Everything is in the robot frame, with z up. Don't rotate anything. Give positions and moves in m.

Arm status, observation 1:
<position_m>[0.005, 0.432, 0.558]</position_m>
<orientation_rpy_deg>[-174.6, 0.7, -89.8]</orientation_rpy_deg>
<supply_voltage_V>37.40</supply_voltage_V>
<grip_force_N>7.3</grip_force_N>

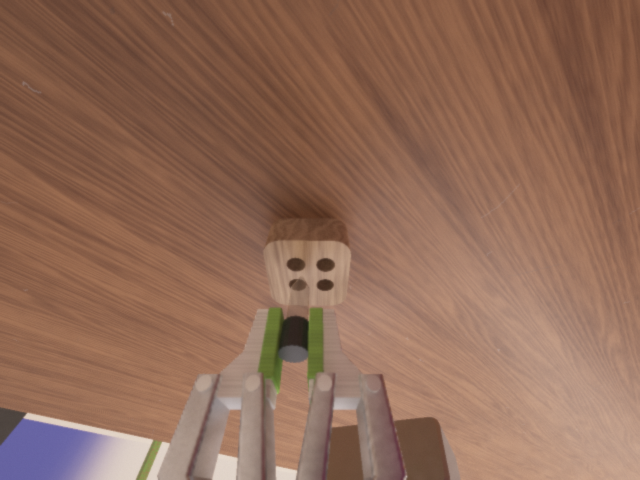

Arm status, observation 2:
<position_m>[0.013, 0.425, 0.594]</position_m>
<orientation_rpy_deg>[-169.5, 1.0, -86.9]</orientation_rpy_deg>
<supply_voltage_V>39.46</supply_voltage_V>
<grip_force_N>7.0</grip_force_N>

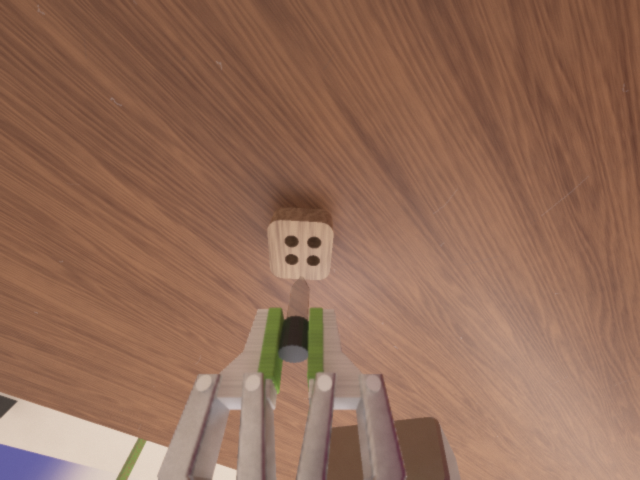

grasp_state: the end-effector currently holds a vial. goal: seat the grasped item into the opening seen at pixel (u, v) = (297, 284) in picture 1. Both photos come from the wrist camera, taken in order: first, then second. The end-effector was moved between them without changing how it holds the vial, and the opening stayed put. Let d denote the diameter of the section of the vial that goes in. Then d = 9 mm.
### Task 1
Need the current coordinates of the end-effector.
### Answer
[0.013, 0.425, 0.594]
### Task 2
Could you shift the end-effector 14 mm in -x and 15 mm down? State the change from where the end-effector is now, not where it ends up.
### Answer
[-0.014, 0.000, -0.015]
